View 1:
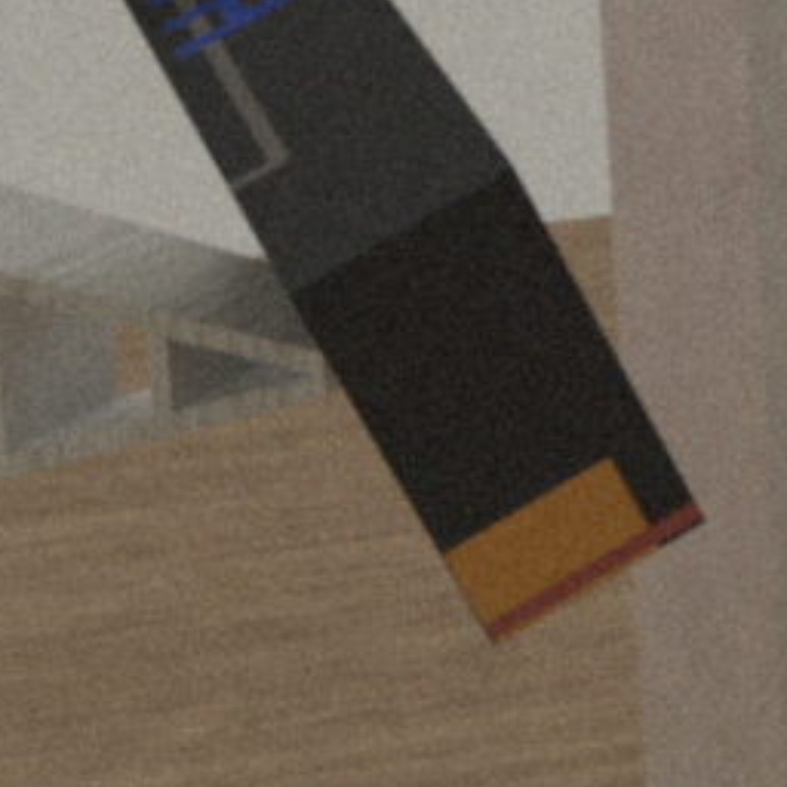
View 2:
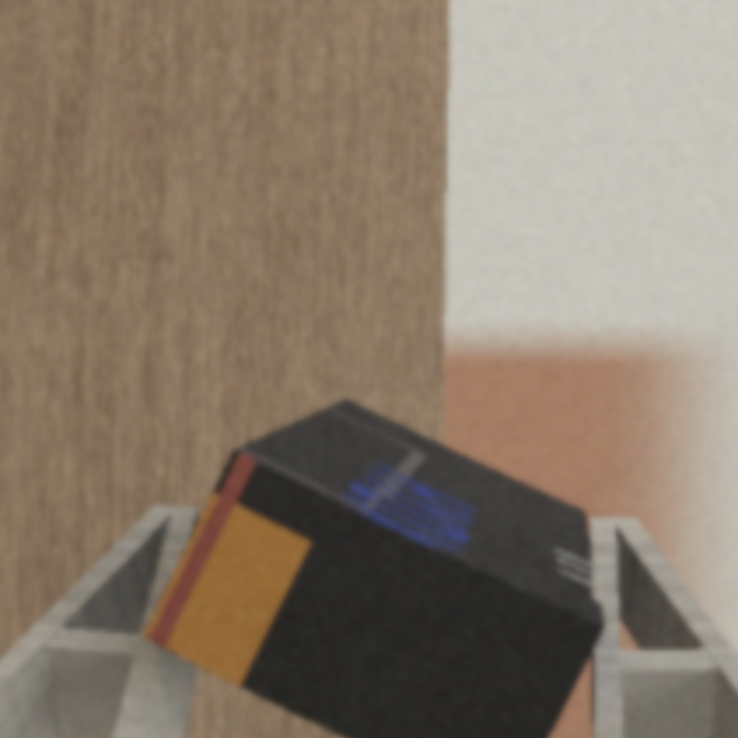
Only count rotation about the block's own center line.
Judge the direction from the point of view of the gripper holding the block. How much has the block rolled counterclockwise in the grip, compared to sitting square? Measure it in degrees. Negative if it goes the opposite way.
-25.1
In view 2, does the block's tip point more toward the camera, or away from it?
away
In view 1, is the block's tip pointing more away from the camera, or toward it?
toward
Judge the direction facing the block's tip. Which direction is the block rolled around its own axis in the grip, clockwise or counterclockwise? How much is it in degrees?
counterclockwise, 25.1 deg
